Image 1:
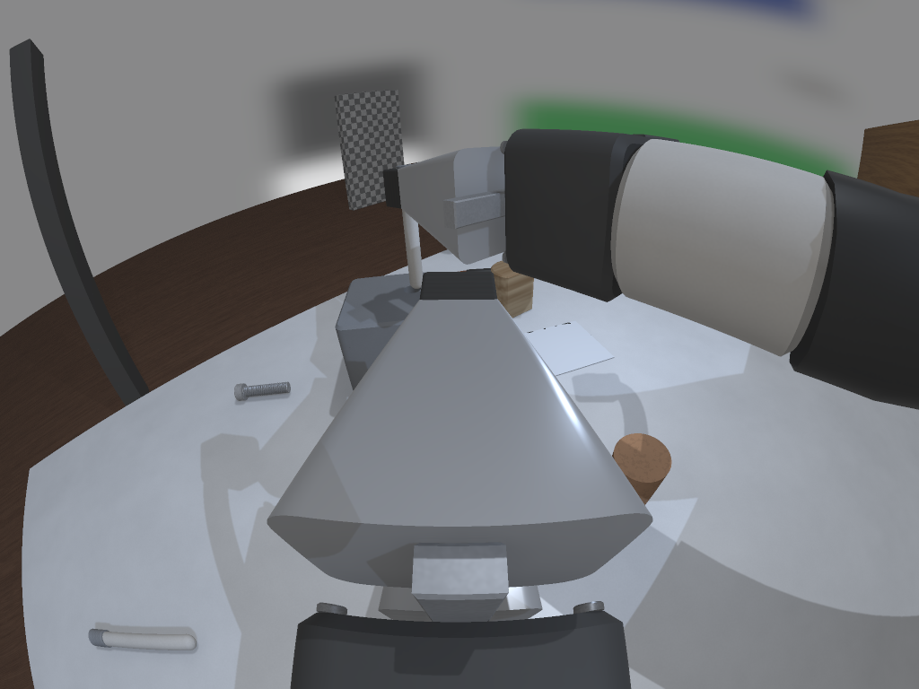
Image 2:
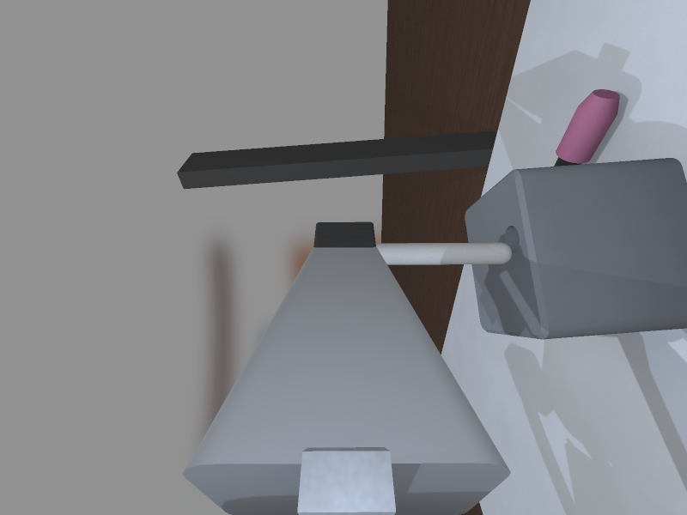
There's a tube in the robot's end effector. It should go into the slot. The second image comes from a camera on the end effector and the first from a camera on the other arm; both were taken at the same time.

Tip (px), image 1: (417, 288)
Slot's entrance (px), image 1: (412, 289)
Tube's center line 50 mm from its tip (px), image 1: (409, 206)
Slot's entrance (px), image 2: (511, 239)
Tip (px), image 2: (510, 253)
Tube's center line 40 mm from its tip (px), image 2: (404, 254)
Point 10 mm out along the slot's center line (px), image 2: (486, 241)
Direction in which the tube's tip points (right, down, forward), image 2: [1.00, -0.01, 0.00]
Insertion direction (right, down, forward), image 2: [1.00, -0.08, 0.01]
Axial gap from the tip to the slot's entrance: 3.3 mm
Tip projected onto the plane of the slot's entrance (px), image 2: (519, 252)
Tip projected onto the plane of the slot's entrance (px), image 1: (417, 293)
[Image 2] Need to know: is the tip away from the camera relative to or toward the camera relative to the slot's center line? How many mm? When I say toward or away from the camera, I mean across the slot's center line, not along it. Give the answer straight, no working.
Toward, 4.5 mm
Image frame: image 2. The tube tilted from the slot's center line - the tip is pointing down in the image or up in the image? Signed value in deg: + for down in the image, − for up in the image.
3.9
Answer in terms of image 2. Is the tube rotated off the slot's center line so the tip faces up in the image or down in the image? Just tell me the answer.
Down
